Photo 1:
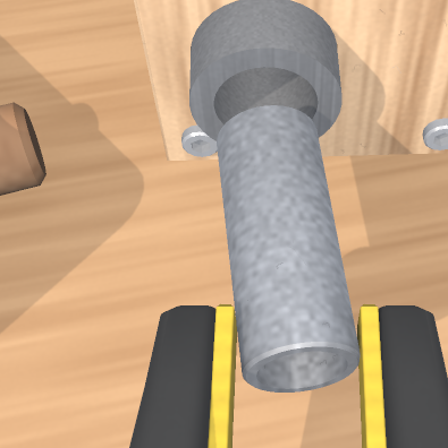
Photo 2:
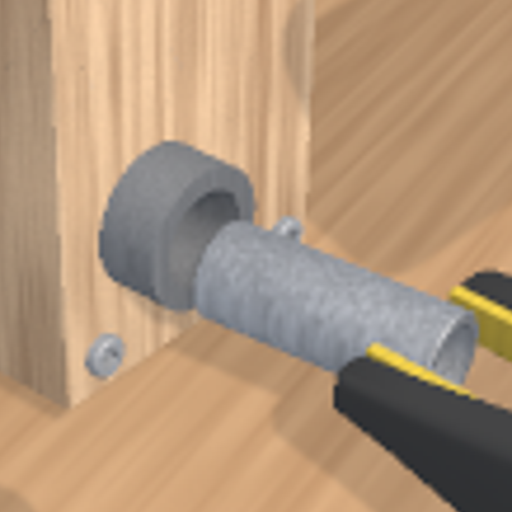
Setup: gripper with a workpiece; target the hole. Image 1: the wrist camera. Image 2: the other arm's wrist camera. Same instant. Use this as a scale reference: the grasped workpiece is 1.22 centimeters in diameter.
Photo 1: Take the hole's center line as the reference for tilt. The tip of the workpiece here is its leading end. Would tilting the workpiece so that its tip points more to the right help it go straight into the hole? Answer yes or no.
yes
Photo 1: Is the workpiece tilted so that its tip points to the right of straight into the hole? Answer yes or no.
no
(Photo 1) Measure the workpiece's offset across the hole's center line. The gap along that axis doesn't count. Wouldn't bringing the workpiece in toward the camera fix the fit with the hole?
Yes
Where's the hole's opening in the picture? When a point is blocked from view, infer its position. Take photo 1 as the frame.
[266, 105]
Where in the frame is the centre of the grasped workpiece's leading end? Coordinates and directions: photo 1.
[267, 140]
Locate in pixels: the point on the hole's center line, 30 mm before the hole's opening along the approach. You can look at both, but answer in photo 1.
[274, 331]
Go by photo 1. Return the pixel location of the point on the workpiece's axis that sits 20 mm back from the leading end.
[289, 283]
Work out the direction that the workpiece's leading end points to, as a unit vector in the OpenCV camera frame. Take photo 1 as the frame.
[-0.14, -0.86, 0.49]
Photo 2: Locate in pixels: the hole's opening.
[205, 239]
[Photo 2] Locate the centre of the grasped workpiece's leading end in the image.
[224, 269]
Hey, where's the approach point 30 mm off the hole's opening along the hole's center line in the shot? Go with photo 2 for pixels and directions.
[416, 342]
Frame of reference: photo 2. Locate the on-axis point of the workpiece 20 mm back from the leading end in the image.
[372, 330]
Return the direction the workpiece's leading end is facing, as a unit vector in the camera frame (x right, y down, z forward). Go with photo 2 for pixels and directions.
[-0.84, -0.35, 0.40]
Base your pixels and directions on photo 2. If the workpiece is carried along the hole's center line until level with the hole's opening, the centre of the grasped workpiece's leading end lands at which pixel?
[204, 259]
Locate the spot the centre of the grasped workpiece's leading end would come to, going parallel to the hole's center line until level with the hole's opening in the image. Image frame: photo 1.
[266, 120]
